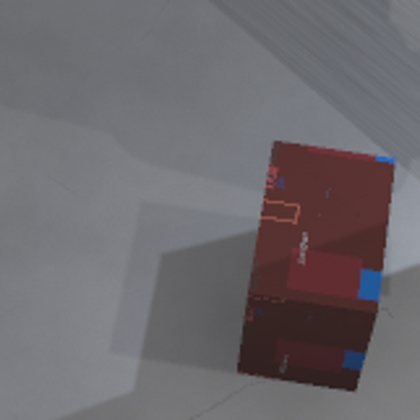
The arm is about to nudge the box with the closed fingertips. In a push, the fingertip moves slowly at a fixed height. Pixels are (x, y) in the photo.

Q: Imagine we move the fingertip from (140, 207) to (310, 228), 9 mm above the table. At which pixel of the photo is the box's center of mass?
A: (315, 267)

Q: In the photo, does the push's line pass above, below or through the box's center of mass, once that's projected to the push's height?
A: Above it

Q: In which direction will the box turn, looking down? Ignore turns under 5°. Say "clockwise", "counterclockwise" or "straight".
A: clockwise
